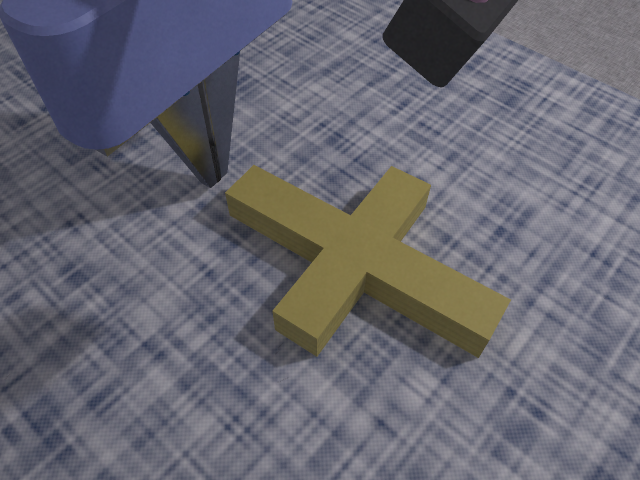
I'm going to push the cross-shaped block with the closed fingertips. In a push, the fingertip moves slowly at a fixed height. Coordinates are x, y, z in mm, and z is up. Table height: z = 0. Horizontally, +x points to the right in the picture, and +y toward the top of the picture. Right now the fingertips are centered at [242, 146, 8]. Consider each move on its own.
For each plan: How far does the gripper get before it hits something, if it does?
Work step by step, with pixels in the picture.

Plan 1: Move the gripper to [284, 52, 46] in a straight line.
Path of the gripper's tip: [214, 178] to [276, 287]
Height above the table: 8 mm to 46 mm
After 21 mm, a finger hits the cross-shaped block at [236, 182].
Answer: About 21 mm

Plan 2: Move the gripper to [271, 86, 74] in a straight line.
Path of the gripper's tip: [214, 178] to [244, 180]
Height above the table: 8 mm to 74 mm
Nothing is in the way.
Answer: All the way

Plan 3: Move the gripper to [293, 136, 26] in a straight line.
Path of the gripper's tip: [214, 178] to [303, 171]
Height above the table: 8 mm to 26 mm
After 19 mm, a finger hits the cross-shaped block at [250, 169].
Answer: About 19 mm

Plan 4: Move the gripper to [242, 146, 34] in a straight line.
Path of the gripper's tip: [214, 178] to [207, 145]
Height above the table: 8 mm to 34 mm
Nothing is in the way.
Answer: All the way

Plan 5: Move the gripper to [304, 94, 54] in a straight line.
Path of the gripper's tip: [214, 178] to [325, 196]
Height above the table: 8 mm to 54 mm
After 19 mm, a finger hits the cross-shaped block at [240, 178].
Answer: About 19 mm
